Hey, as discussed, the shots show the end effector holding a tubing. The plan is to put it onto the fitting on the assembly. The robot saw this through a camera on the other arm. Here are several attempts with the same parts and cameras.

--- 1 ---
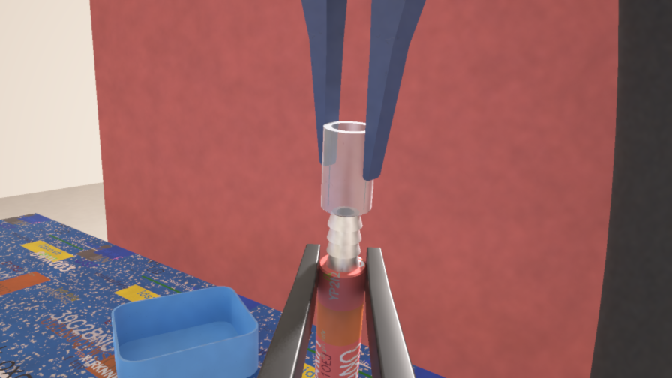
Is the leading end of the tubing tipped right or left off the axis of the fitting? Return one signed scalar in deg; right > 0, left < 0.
0
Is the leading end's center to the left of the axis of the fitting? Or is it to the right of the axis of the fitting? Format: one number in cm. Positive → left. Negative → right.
0.00
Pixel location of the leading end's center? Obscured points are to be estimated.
(346, 206)
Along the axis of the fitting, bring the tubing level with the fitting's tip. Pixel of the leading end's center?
(345, 211)
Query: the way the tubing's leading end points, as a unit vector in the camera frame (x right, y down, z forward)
[-0.04, 0.93, 0.35]

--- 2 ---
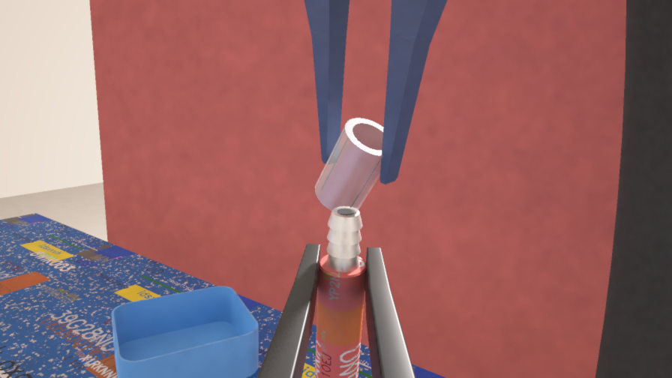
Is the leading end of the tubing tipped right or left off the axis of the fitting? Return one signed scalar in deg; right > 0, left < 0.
-20
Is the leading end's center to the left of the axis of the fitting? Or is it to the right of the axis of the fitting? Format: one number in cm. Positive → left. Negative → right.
0.32
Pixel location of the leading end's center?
(338, 195)
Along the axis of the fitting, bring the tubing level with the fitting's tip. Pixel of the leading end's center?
(337, 206)
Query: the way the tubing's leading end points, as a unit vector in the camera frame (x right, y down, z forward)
[-0.37, 0.67, 0.64]

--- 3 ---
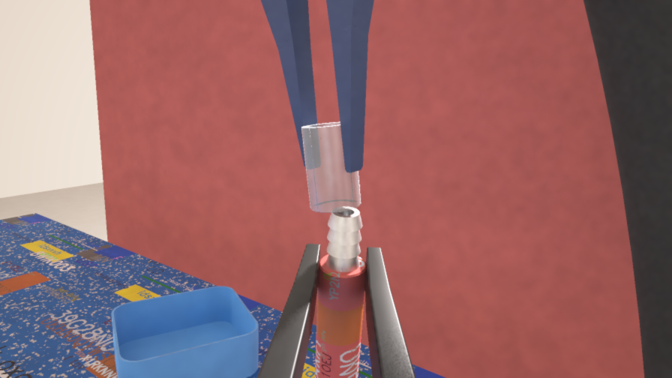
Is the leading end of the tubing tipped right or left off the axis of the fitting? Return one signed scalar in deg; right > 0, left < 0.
8
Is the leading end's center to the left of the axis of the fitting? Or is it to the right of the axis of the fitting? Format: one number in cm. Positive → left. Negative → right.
0.38
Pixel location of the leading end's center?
(335, 205)
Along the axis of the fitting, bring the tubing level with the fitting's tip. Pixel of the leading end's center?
(335, 211)
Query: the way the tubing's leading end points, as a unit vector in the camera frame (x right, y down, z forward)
[0.09, 0.97, 0.22]

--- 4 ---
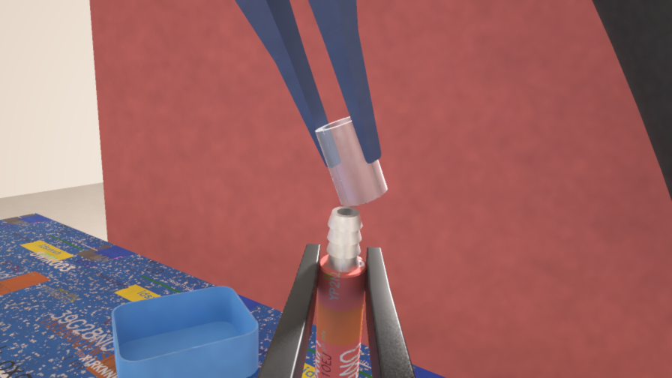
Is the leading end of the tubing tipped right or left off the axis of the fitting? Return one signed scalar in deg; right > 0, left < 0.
22
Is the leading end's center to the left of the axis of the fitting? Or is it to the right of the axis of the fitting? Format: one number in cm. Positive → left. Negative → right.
-0.65
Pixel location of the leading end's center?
(364, 196)
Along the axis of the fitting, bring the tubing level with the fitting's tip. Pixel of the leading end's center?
(363, 204)
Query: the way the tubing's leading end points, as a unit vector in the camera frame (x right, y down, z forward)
[0.33, 0.91, 0.25]

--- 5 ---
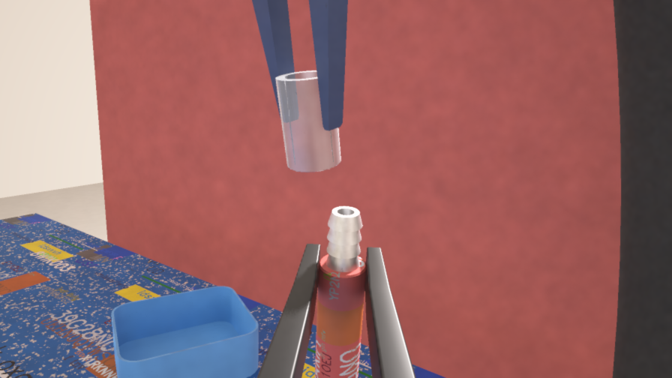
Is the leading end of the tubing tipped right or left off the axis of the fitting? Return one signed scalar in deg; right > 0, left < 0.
7
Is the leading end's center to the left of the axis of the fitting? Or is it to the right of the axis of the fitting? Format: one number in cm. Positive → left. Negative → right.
1.20
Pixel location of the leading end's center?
(314, 162)
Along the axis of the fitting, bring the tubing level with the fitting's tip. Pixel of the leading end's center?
(312, 214)
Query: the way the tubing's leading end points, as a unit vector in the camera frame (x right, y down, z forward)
[0.08, 0.91, 0.40]

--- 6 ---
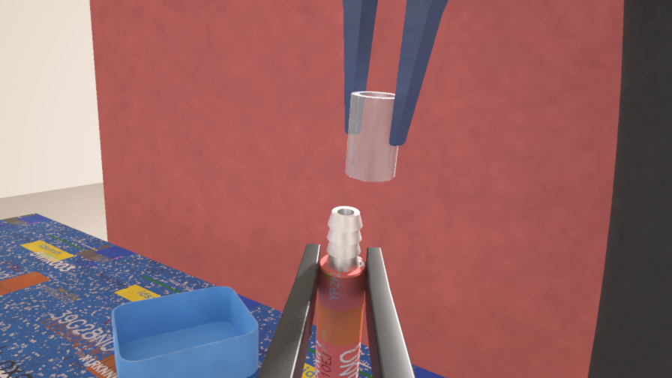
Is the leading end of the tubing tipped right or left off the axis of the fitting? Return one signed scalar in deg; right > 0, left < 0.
-1
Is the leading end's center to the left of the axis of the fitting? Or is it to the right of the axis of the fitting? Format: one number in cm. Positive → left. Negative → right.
-0.80
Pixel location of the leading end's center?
(369, 174)
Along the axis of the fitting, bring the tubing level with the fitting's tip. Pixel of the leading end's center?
(367, 204)
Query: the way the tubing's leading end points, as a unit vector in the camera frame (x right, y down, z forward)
[-0.06, 0.94, 0.33]

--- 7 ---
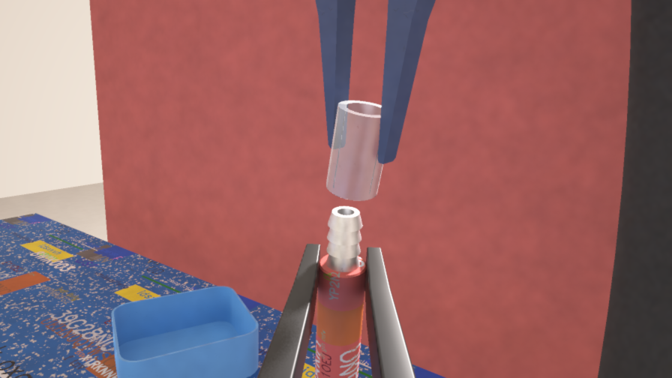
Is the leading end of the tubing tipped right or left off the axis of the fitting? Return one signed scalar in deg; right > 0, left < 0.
-6
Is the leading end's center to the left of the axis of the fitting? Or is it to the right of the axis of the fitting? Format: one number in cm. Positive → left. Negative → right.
-0.16
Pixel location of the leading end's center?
(351, 188)
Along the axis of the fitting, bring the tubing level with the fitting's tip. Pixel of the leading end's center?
(350, 213)
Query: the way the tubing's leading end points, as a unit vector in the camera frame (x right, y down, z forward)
[-0.14, 0.89, 0.43]

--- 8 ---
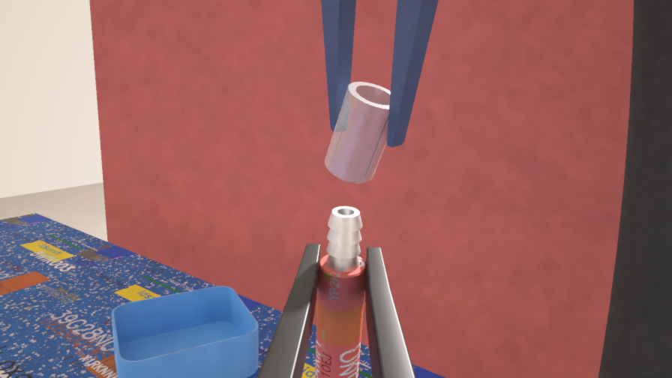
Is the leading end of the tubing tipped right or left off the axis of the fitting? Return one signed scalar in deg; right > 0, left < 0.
-14
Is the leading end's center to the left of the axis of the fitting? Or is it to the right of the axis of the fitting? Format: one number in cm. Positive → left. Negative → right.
-0.03
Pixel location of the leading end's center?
(349, 168)
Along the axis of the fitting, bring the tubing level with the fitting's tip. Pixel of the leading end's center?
(346, 207)
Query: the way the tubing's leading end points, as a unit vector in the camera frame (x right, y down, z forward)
[-0.27, 0.78, 0.56]
